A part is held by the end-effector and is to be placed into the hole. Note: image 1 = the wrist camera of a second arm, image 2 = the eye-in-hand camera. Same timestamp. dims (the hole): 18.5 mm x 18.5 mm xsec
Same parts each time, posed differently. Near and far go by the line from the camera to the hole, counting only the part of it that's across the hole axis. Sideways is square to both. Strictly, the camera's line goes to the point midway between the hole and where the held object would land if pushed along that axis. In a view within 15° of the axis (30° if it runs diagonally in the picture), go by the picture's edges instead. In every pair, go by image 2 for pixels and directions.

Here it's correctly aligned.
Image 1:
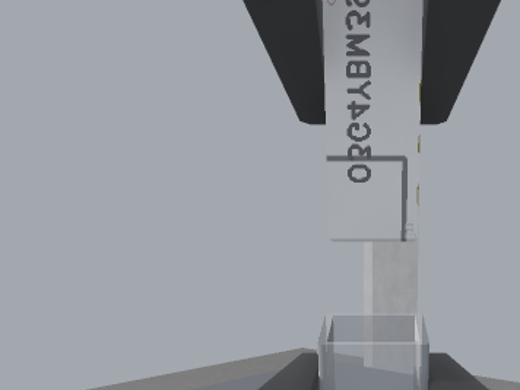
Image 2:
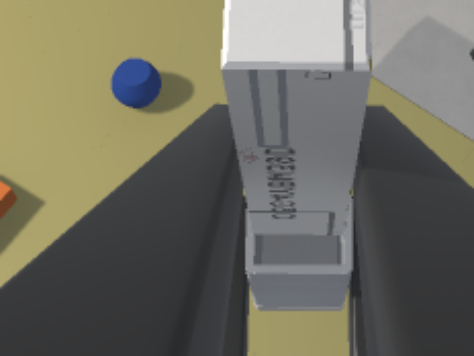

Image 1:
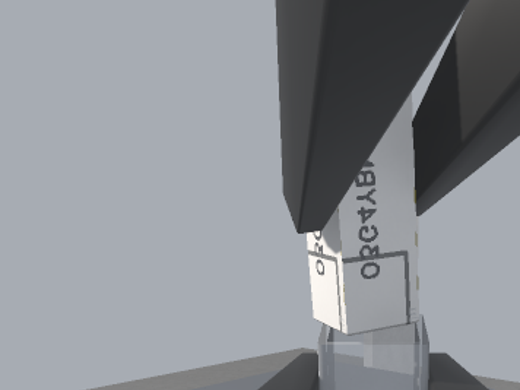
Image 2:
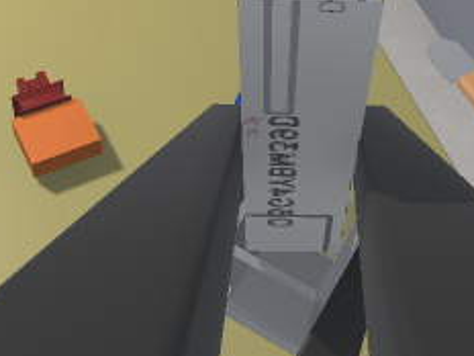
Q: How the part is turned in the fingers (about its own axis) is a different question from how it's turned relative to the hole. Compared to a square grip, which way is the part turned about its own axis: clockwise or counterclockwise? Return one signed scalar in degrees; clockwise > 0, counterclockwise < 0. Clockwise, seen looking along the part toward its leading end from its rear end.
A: -0.4
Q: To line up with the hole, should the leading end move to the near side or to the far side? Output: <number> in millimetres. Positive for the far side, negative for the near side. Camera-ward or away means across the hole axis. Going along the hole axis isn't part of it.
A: -2

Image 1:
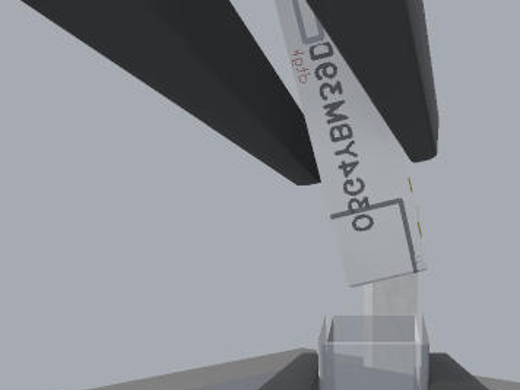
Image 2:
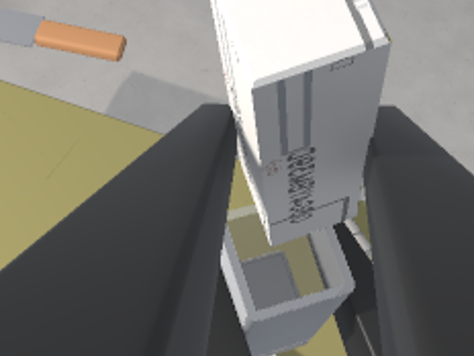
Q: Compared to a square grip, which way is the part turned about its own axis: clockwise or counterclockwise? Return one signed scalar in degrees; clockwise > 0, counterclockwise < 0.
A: -20.9
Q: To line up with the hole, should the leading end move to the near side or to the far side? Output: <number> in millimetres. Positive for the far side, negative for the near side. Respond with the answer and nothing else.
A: -7
